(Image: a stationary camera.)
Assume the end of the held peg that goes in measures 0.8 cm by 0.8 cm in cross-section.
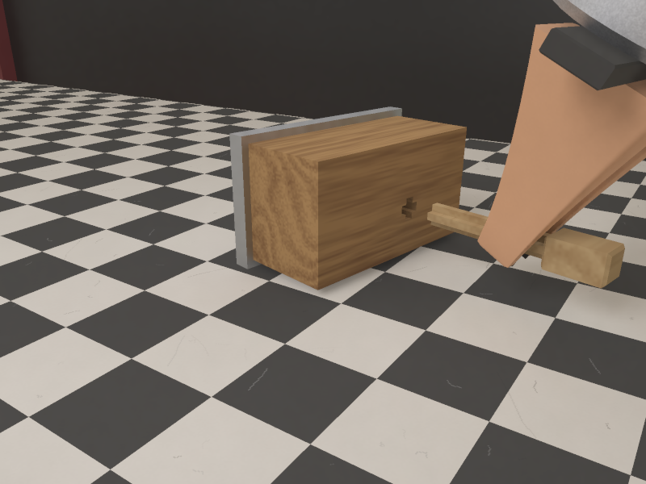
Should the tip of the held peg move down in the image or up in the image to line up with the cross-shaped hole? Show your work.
Tip at [433, 213], cross-shaped hole at [409, 208]
Gap along the axis ≈ 11.4 mm
Pushed straight in, it lands at [409, 206]
Its miss has a component of 2.1 px up in the image
Scale that way ≈ 2.59 px/mm
Offset = 2.1 / 2.59 = 0.8 mm
Answer: Down

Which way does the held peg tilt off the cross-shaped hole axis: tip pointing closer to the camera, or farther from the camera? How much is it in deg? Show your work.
If it were straight, the held peg would be seen about 58° from end-on
It's seen about 57° from end-on
Its back end leans 58 - 57 = 1° closer to the camera, so its tip points farther from the camera
Answer: Farther, 1°

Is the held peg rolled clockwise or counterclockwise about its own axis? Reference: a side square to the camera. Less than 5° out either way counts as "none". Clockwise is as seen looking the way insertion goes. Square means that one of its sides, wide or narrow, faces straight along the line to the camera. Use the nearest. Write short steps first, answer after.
Across its tip, its midline runs from [432, 223] to [434, 203]
Square to the camera, that would run from [430, 223] to [436, 203]
So it's rolled about 23° counterclockwise
Answer: Counterclockwise
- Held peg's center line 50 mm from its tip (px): [561, 251]
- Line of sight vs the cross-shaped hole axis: 55°
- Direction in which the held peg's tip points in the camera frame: [-0.68, -0.28, 0.68]
